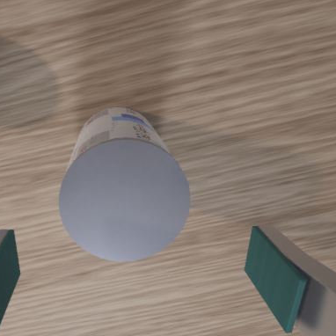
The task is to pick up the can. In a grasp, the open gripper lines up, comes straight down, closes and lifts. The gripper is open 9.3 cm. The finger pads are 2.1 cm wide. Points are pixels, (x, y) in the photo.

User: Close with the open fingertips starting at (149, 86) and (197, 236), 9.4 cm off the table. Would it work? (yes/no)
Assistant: no
